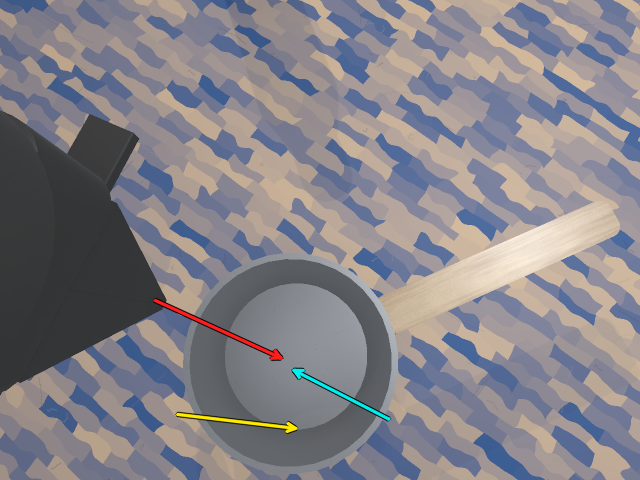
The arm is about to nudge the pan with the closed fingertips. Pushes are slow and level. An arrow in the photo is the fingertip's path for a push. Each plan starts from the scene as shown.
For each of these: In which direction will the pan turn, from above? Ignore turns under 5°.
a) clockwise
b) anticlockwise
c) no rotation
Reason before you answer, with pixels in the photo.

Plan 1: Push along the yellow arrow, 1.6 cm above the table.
Center of mass: [310, 348]
Path: [177, 414] to [295, 428]
Looking along the push, its line passes 4.9 cm right of the center of mass.
Pushing on the right turns it counterclockwise.
Answer: b

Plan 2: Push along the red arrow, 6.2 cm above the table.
Center of mass: [310, 348]
Path: [155, 300] to [280, 357]
Looking along the push, its line passes 1.0 cm right of the center of mass.
Pushing on the right turns it counterclockwise.
Answer: b
